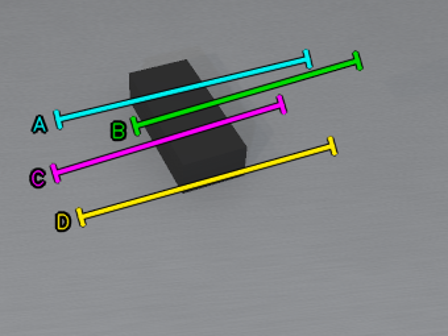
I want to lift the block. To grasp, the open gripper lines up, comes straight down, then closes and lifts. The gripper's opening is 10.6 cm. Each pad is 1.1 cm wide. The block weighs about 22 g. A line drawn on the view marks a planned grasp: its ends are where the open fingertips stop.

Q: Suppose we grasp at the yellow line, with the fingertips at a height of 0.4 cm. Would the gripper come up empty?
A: No
